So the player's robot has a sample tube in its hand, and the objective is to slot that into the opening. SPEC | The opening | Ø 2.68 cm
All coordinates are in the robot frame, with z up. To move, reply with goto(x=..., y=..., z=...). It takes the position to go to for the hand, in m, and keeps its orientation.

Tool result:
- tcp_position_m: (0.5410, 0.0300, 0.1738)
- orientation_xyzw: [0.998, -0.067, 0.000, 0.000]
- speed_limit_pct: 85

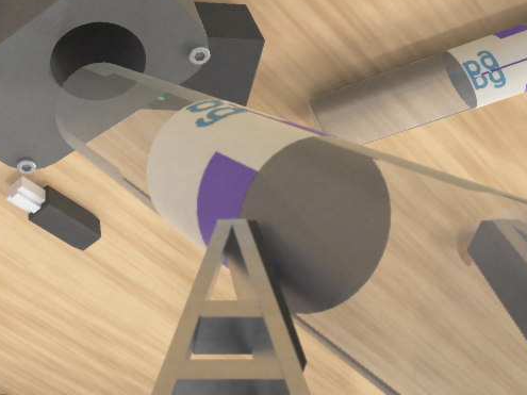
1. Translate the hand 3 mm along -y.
goto(x=0.5410, y=0.0270, z=0.1738)
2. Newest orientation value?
[0.998, -0.067, 0.000, 0.000]
